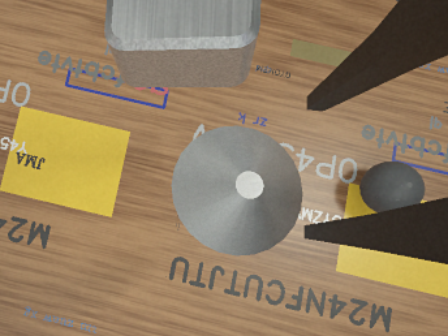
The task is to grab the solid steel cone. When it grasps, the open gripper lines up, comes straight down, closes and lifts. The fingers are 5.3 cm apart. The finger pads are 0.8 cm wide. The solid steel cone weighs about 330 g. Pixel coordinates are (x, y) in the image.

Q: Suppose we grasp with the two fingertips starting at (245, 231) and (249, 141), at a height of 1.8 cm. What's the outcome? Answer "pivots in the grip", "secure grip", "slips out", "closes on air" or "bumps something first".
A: slips out
